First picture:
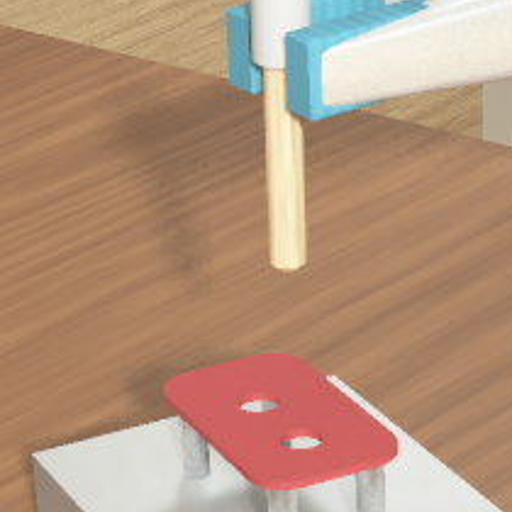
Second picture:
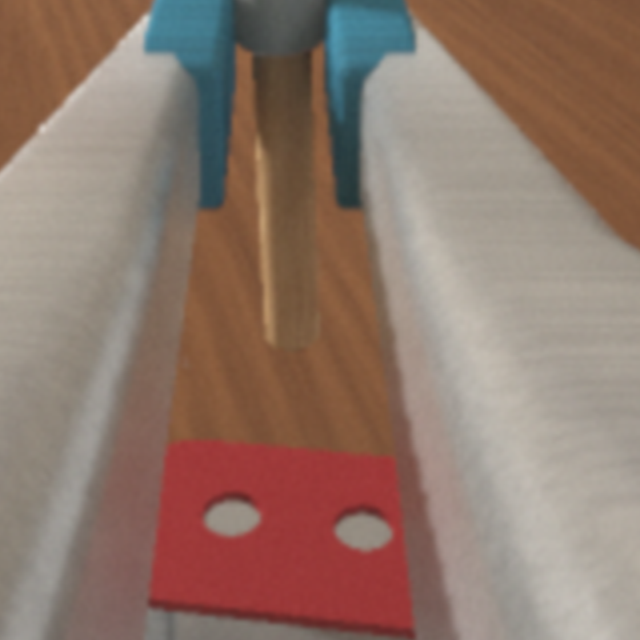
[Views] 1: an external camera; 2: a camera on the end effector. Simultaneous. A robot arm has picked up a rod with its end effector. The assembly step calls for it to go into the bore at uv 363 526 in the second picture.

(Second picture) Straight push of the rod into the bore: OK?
Not yet. Tilt the rod's top 2 degrees right, pivoting on its bottom. Shift the rod 8.8 mm right and 2.2 mm away from the camera. Then guide it straight in.
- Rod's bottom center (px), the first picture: (288, 266)
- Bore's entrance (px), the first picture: (258, 402)
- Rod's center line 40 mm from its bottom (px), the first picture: (281, 38)
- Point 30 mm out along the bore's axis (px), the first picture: (250, 244)
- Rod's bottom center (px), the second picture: (292, 341)
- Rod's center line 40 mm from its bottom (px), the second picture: (279, 8)
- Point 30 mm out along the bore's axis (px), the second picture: (370, 320)
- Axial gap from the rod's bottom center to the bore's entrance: 28.3 mm
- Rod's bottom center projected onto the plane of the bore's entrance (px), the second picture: (291, 536)
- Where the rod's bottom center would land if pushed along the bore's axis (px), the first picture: (295, 417)

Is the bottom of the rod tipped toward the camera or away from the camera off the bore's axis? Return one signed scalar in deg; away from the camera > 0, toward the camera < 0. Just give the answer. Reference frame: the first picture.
2

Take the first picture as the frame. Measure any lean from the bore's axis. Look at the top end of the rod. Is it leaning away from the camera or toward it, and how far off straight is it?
Toward the camera, 2 degrees
